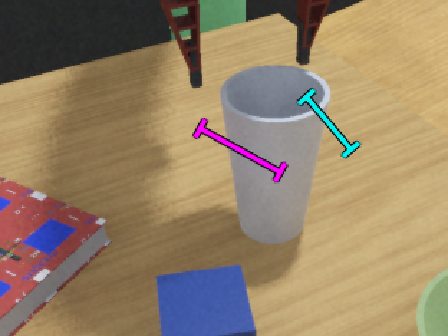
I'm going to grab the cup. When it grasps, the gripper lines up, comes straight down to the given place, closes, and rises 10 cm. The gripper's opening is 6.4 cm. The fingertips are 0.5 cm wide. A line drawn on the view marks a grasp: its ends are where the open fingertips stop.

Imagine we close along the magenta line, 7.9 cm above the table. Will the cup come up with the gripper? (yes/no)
no
